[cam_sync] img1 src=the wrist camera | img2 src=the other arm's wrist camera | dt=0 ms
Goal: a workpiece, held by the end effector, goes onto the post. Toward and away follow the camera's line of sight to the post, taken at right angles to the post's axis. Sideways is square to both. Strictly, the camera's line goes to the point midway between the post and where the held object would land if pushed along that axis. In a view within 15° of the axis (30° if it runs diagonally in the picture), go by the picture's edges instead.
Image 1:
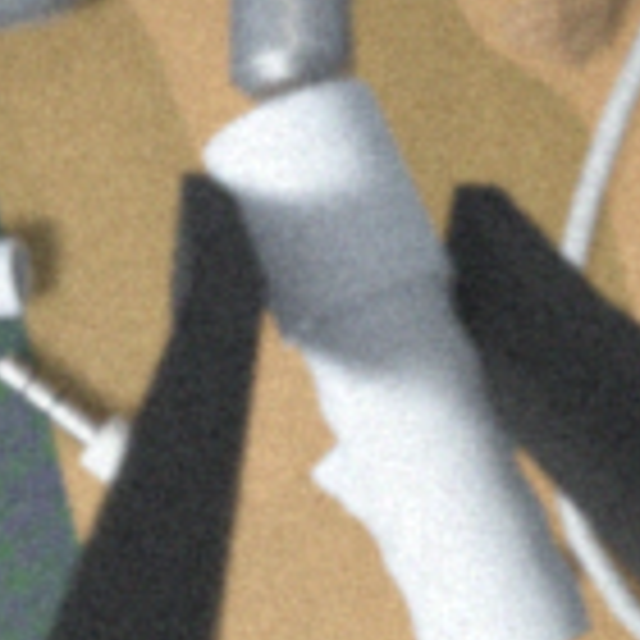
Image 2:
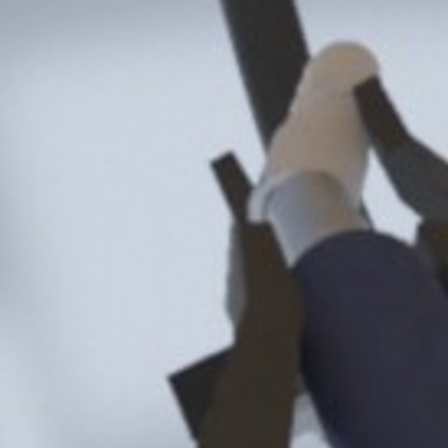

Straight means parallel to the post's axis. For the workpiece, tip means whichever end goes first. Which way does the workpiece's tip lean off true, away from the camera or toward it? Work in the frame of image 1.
Toward

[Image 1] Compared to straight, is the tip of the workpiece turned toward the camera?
Yes

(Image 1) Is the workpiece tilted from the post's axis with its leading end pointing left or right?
Left

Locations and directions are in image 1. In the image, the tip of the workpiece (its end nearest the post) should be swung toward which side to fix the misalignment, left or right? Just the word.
right

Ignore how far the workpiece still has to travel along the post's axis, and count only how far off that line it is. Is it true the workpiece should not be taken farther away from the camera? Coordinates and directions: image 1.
No

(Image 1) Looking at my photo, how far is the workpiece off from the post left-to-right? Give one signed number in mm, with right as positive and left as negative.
-0.8 mm

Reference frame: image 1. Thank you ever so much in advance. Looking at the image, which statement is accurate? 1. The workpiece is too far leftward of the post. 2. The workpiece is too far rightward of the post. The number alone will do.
1
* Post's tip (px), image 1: (293, 94)
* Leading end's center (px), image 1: (286, 121)
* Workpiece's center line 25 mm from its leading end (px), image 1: (386, 354)
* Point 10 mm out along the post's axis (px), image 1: (295, 186)
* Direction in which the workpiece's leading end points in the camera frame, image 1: [-0.34, -0.91, 0.25]
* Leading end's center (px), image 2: (301, 215)
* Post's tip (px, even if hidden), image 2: (306, 203)
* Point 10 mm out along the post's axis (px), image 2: (295, 181)
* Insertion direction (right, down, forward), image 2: [0.01, 0.45, -0.89]
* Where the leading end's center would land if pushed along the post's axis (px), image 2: (306, 226)
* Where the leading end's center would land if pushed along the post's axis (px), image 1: (285, 79)

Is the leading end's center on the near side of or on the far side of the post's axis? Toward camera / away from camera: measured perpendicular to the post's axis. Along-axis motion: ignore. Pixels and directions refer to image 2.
Far side

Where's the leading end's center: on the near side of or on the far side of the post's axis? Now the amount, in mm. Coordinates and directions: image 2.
3.6 mm to the far side
